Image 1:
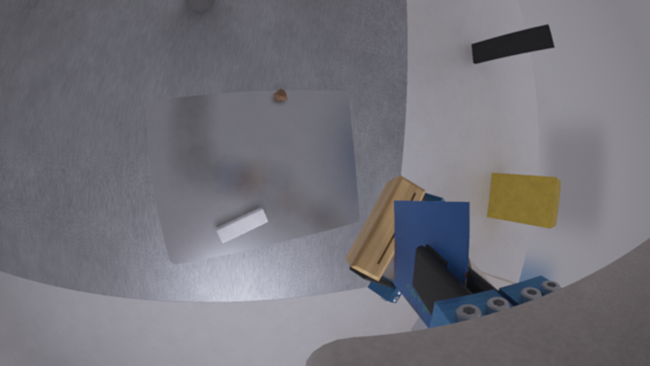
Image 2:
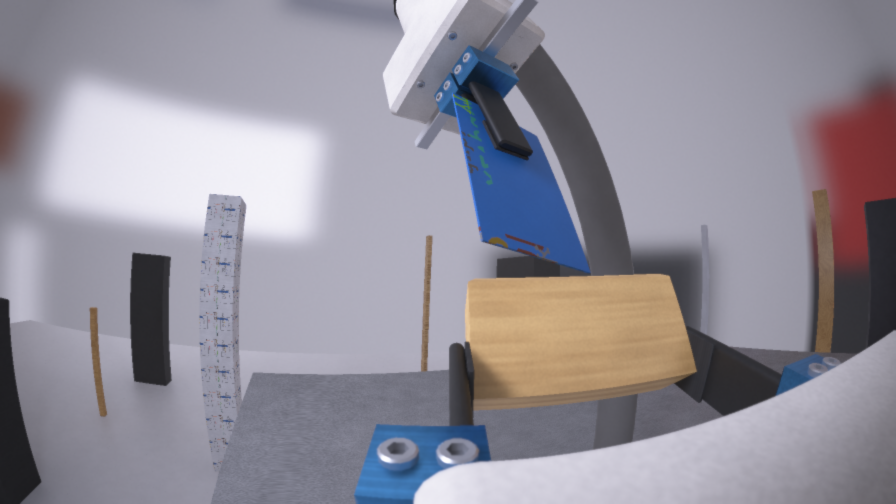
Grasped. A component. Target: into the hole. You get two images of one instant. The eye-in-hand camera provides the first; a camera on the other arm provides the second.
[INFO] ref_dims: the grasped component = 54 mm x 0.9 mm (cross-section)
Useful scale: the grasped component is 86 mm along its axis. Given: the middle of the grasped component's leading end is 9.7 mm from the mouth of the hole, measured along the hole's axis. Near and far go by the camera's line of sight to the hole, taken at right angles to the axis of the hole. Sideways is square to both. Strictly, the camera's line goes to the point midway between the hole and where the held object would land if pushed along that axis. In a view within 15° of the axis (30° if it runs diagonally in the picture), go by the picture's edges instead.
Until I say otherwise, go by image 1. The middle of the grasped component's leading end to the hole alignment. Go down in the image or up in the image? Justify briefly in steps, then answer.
Tip at (394, 243), hole at (397, 228)
Gap along the axis ≈ 9.7 mm
Pushed straight in, it lands at (390, 241)
Its miss has a component of 14.9 px down in the image
Scale that way ≈ 1.5 px/mm
Offset = 14.9 / 1.5 = 9.9 mm
Final answer: up
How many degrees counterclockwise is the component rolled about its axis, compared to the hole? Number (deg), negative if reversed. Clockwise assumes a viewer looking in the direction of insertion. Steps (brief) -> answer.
Across its tip, its midline runs from (394, 281) to (394, 202)
Matched to the hole, that would run from (374, 277) to (414, 207)
So it's rolled about 31° counterclockwise
Final answer: 31
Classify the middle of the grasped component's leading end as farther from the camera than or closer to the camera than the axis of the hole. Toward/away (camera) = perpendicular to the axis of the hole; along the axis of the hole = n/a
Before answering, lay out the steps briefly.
Image 1: tip at (394, 243), hole at (397, 228)
Image 2: tip at (544, 259), hole at (577, 283)
Let g be the gap along the axis, d the offset away from image 1's camera, and s the offset downward in image 1
s ≈ 9.9 mm
In image 1 it looks -0.5 mm out along the axis: 0.31 g + 0.95 d - 0.09 s = -0.5
In image 2 it looks 10.6 mm out along the axis: 0.9 g + 0.33 d + 0.29 s = 10.6
Solving: g = 9.6 mm, d = -2.7 mm
Final answer: closer
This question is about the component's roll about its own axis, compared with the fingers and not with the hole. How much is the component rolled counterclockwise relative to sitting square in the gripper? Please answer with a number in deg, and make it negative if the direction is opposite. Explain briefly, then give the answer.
Across its tip, its midline runs from (394, 281) to (394, 202)
Square in the fingers, that would run from (394, 281) to (394, 202)
So it's rolled about 0°
Final answer: 0
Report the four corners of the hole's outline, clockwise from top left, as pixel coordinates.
(413, 193), (415, 194), (379, 263), (377, 262)
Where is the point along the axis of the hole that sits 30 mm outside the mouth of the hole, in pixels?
(414, 229)
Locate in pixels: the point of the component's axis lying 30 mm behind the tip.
(410, 253)
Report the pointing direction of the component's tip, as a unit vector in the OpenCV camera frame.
[0.01, 0.06, 1.00]
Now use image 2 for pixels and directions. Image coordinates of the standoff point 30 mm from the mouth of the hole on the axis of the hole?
(560, 215)
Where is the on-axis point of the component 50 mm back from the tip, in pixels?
(514, 161)
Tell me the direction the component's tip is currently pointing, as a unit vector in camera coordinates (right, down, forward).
[0.09, 0.83, -0.55]
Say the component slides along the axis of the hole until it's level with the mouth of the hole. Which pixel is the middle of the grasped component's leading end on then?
(548, 284)
